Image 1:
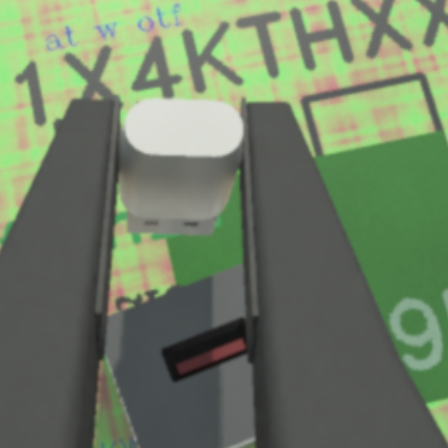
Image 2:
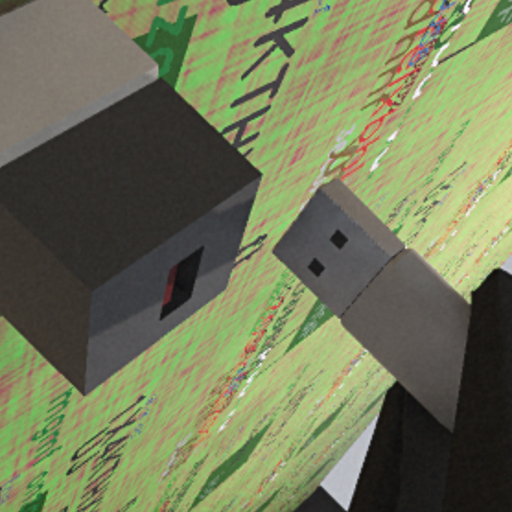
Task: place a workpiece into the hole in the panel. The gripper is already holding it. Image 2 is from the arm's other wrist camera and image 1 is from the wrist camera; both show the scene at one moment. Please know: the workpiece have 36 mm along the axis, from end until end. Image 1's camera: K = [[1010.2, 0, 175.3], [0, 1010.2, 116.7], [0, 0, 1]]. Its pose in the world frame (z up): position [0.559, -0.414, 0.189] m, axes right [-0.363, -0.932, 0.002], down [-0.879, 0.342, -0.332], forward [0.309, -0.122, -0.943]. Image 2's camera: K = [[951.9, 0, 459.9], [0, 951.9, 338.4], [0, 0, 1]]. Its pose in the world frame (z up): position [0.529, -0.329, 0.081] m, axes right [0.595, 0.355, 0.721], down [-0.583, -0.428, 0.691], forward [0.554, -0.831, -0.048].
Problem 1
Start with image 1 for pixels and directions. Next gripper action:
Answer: Tilt the workpiece's back end 2.7° to the left and 2.3° toward the bottom of the picture, pivoting on its tip. Roll it 22.3° anticlockwise, as seen from its back end. Move the workpiece 5.3 mm to the right and 17.7 mm toward the bottom of the picture. Then guide it straight in.
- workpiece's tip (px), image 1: (169, 219)
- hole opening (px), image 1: (208, 349)
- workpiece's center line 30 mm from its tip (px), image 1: (181, 145)
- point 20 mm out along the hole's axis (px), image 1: (214, 329)
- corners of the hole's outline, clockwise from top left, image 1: (159, 349), (244, 315), (257, 349), (172, 383)
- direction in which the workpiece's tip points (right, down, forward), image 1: [-0.05, 0.37, 0.93]
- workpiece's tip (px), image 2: (303, 214)
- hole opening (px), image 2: (181, 284)
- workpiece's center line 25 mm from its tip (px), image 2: (449, 359)
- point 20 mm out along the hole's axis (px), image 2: (311, 411)
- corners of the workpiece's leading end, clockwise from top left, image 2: (318, 186), (337, 176), (289, 240), (269, 252)
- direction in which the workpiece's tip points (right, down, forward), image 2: [-0.71, -0.70, -0.01]
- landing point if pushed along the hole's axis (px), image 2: (294, 206)
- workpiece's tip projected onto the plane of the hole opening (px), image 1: (169, 221)
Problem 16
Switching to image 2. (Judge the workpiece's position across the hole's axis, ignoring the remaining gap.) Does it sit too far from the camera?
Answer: Yes.
